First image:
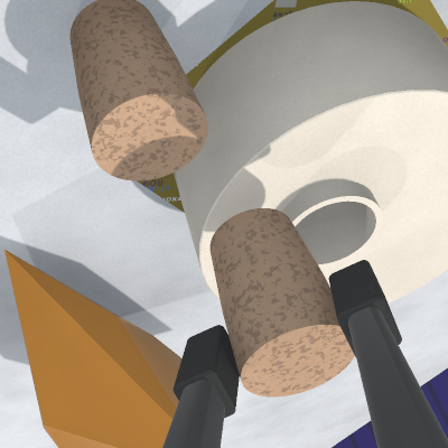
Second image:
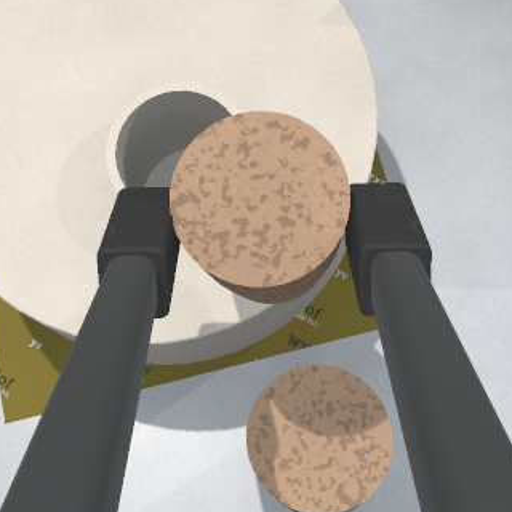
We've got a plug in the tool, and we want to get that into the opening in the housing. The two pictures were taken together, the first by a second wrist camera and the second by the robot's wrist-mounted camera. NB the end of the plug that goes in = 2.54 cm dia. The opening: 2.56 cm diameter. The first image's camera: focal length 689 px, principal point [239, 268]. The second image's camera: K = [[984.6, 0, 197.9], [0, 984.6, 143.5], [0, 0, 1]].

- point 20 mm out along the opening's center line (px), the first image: [357, 291]
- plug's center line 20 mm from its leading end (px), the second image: [265, 221]
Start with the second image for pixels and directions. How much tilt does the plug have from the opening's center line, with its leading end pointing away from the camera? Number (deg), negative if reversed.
1
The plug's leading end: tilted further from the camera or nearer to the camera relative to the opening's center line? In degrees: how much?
further, 1°
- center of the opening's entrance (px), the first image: [332, 234]
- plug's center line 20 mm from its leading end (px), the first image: [275, 300]
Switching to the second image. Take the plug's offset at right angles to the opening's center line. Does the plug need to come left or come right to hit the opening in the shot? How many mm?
Left, 13 mm
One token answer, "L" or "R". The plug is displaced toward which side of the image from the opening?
R
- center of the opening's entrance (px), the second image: [179, 150]
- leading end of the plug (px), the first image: [252, 239]
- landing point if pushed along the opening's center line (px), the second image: [271, 251]
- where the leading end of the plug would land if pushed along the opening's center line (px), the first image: [246, 223]
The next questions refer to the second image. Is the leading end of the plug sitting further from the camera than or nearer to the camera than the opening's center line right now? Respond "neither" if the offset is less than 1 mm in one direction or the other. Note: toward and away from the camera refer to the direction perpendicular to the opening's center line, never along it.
nearer
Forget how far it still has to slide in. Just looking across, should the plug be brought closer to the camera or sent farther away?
farther away
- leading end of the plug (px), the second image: [271, 244]
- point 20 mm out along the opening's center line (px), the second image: [167, 117]
